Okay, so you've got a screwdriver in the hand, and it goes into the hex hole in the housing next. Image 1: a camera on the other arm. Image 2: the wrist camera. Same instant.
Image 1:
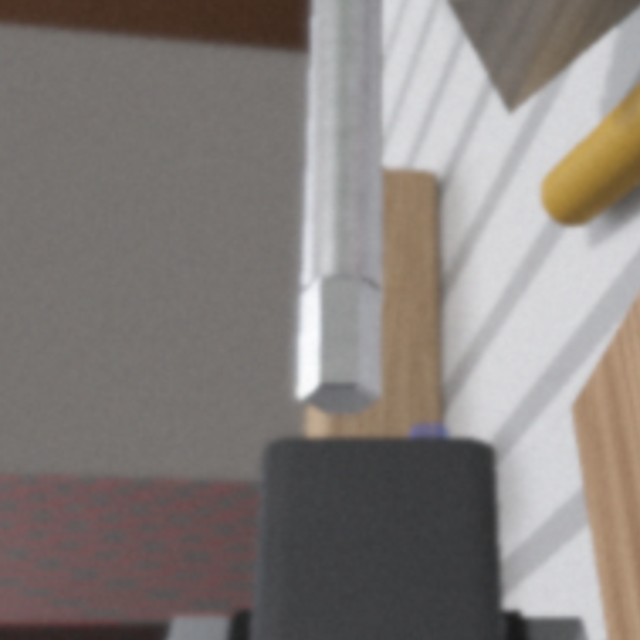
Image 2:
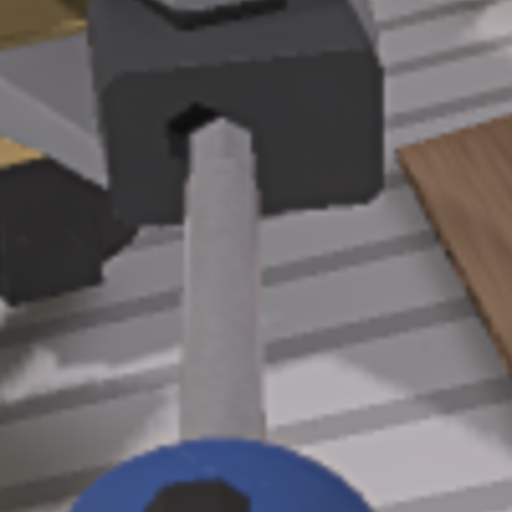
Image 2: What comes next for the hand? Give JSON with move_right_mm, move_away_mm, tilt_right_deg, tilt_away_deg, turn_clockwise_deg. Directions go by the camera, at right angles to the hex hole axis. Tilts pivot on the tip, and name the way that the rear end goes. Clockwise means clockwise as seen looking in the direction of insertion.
{"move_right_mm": -1.9, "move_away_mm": 1.9, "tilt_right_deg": 7, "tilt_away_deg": 1, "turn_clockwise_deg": -3}
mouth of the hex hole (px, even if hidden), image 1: [366, 496]
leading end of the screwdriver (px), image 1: [340, 402]
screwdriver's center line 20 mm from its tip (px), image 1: [344, 193]
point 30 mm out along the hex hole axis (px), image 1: [370, 192]
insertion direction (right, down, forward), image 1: [0.00, 0.84, -0.54]
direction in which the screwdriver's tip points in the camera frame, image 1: [0.00, 0.90, -0.43]
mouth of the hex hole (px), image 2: [198, 136]
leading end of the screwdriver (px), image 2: [221, 148]
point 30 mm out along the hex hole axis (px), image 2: [235, 264]
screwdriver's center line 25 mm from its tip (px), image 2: [221, 262]
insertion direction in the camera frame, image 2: [-0.13, -0.59, 0.80]
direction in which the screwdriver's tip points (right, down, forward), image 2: [-0.01, -0.60, 0.80]
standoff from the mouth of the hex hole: 9.3 mm
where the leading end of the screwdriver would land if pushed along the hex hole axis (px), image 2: [211, 113]
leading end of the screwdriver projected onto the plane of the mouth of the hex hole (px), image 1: [337, 505]
